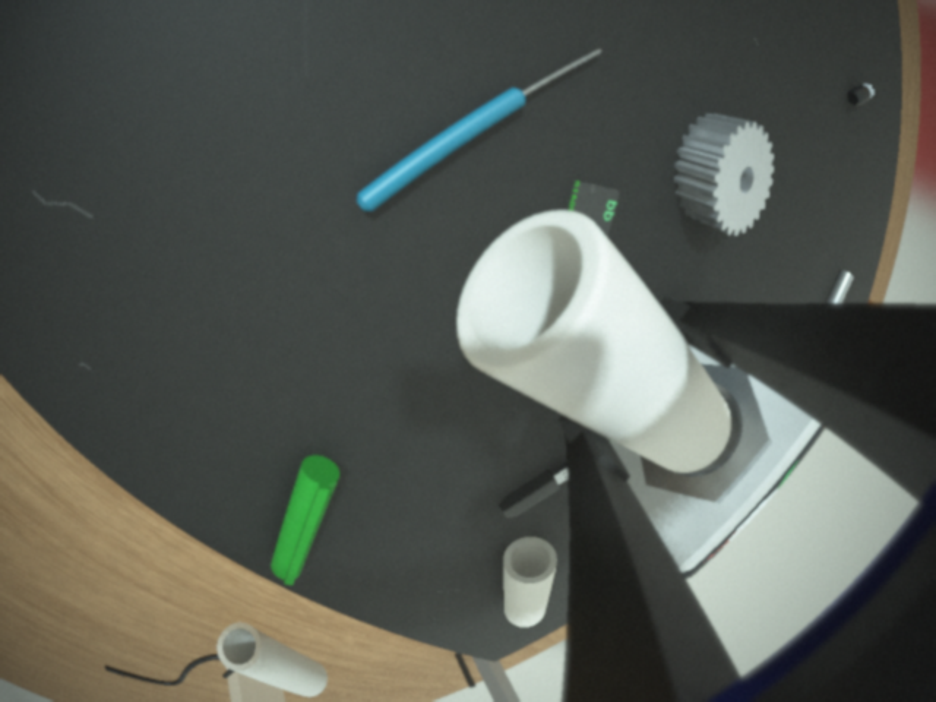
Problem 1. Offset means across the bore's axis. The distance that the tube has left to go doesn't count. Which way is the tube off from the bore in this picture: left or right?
left
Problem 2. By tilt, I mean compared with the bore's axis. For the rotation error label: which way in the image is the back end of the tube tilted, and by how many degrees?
Right, 2°
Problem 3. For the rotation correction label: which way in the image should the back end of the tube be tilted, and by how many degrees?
Left, 2°
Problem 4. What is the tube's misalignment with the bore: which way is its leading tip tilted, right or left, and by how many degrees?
Left, 2 degrees
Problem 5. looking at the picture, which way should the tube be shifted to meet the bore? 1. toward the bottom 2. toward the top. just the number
2
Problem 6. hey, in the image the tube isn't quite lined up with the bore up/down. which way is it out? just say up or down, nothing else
down
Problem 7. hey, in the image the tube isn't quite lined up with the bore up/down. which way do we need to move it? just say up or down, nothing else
up
